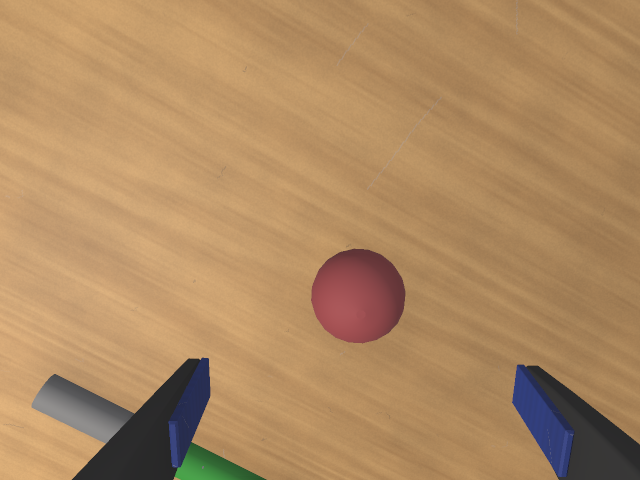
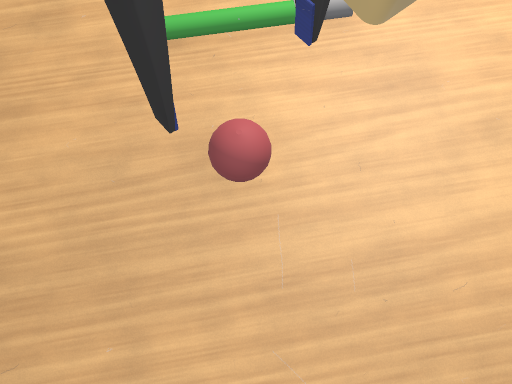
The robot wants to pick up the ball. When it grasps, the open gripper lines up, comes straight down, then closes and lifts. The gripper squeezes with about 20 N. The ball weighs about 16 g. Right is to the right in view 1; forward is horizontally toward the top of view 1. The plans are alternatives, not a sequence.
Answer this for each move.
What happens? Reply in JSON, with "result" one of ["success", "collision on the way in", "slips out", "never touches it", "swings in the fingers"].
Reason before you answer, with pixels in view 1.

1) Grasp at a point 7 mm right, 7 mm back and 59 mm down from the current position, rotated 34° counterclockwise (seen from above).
Open fingertips: [282, 367] and [463, 263]
Their height above the table: 21 mm
Way in: clear.
The fingers overlap it by 16 mm from their tips.
Width at the pads: 35 mm
Once gripped, the pads press on it about 20° from head-on.
Weight: about 16 g
Center of mass: [358, 295], 10 mm horizontally from the middle of where it's gripped
The pads can hold that.
Answer: {"result": "success"}

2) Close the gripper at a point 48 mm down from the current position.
Open fingertips: [240, 308] and [466, 313]
Their height above the table: 32 mm
Way in: clear.
The fingers overlap it by 5 mm from their tips.
They meet a corner or a slope.
That's too steep for friction to hold.
Answer: {"result": "slips out"}

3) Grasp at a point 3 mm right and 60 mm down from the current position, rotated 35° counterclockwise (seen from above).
Open fingertips: [272, 351] and [451, 242]
Their height above the table: 20 mm
Way in: clear.
The fingers overlap it by 17 mm from their tips.
Width at the pads: 36 mm
Once gripped, the pads press on it about 10° from head-on.
Weight: about 16 g
Center of mass: [358, 295], 1 mm horizontally from the middle of where it's gripped
The pads can hold that.
Answer: {"result": "success"}
